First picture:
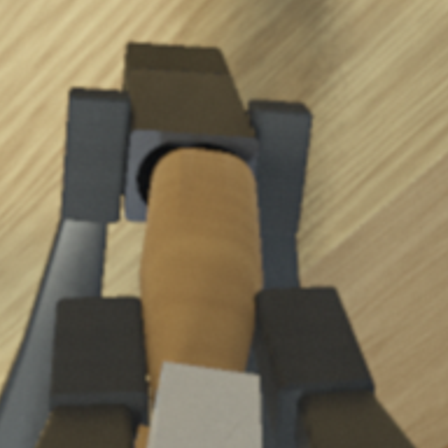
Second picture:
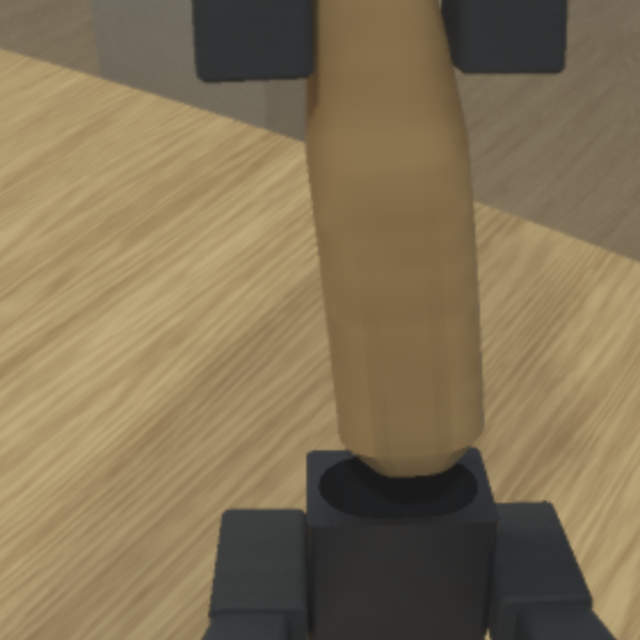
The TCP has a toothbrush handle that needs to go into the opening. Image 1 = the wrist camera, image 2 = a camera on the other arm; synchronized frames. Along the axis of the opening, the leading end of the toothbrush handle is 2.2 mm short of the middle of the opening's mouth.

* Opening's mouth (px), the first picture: (190, 180)
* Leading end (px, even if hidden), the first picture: (204, 176)
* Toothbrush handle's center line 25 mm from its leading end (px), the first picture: (201, 244)
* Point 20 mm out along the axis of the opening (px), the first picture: (200, 231)
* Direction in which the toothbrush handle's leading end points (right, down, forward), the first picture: [0.19, -0.31, 0.93]
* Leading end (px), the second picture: (413, 459)
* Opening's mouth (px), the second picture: (398, 484)
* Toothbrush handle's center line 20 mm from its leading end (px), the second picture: (401, 294)
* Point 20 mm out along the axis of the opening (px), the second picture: (402, 319)
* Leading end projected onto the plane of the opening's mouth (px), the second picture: (413, 476)
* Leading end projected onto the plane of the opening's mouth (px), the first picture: (203, 171)

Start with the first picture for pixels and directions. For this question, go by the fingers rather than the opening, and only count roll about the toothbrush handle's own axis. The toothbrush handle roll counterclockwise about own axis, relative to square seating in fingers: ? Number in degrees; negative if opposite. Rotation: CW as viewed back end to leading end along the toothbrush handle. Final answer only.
-9.3

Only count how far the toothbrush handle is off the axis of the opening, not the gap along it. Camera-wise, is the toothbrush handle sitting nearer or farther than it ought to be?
nearer

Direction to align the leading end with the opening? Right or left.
Left

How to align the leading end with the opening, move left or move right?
Left

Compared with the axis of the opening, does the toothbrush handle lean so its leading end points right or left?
Right

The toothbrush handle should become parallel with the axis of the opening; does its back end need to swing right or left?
Right
